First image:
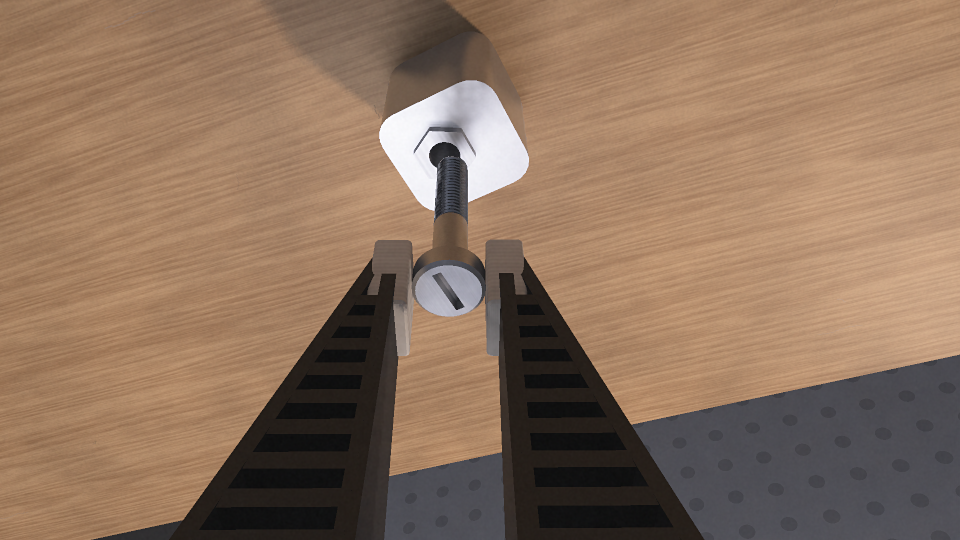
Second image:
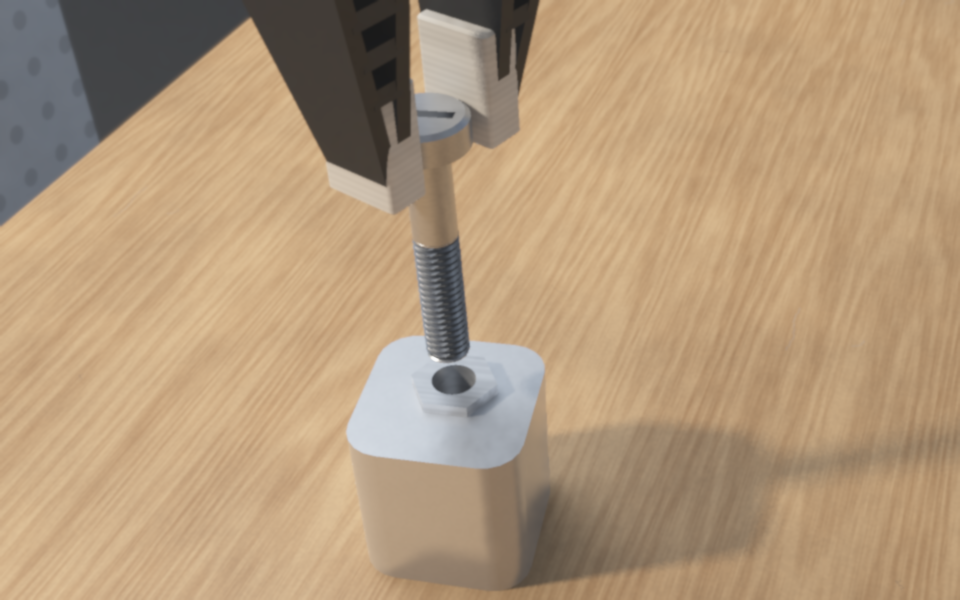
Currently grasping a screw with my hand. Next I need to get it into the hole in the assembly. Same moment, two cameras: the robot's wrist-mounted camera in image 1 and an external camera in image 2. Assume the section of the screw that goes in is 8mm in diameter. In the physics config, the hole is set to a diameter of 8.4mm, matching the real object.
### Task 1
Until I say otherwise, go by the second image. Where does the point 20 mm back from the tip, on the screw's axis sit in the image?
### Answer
(438, 259)
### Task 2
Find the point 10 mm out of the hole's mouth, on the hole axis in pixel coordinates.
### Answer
(449, 338)
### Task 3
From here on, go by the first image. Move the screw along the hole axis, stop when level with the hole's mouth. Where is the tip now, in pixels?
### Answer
(453, 150)
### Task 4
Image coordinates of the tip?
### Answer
(452, 169)
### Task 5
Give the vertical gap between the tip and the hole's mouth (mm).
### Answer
9.5
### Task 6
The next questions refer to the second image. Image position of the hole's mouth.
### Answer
(453, 379)
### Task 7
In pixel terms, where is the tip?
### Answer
(448, 350)
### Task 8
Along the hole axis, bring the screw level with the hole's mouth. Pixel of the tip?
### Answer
(452, 389)
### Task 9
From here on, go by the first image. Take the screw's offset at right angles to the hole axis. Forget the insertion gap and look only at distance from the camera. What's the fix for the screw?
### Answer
Move it away from the camera.
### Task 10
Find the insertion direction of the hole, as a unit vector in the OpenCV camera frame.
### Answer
[-0.01, -0.62, 0.79]
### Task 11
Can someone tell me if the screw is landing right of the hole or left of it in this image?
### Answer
It's landing right of it.
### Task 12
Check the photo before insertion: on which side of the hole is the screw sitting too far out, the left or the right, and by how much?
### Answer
The right, 2.1 mm
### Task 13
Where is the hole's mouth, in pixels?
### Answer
(444, 156)
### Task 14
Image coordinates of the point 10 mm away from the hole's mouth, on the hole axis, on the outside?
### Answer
(443, 175)
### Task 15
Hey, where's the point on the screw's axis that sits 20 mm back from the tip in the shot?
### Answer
(451, 213)
